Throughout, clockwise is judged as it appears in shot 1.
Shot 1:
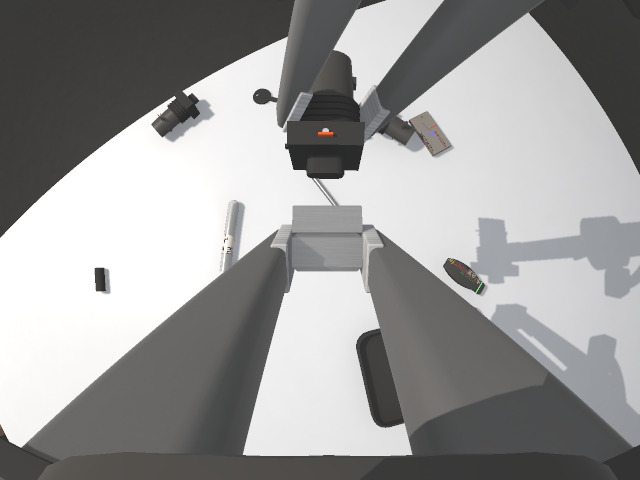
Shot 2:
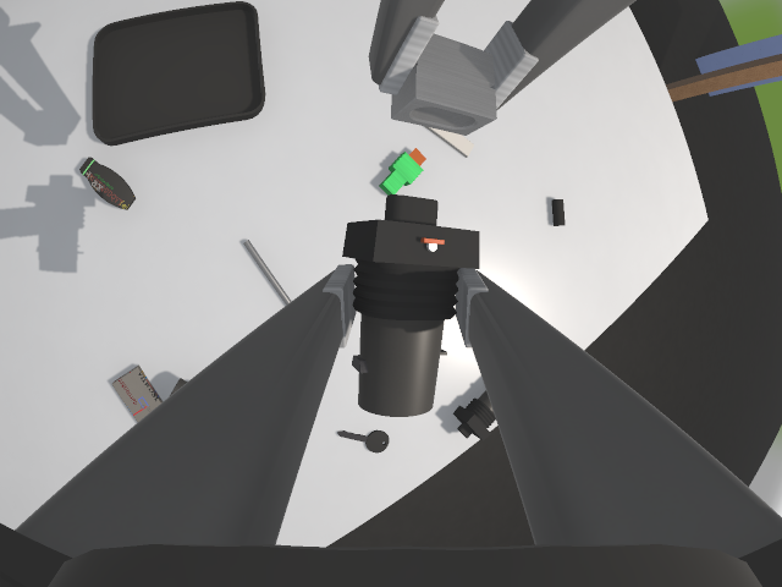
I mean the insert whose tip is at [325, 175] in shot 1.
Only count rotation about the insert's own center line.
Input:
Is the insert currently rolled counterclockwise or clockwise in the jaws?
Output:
counterclockwise
